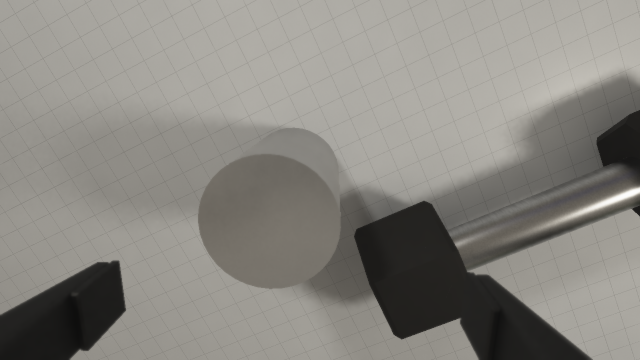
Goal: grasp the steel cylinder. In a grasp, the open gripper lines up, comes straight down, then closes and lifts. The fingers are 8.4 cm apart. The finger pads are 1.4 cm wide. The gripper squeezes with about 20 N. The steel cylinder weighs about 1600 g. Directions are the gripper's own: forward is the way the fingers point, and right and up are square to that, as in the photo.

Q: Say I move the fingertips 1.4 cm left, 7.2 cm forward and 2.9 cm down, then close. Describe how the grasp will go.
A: It slips out as the fingers close.
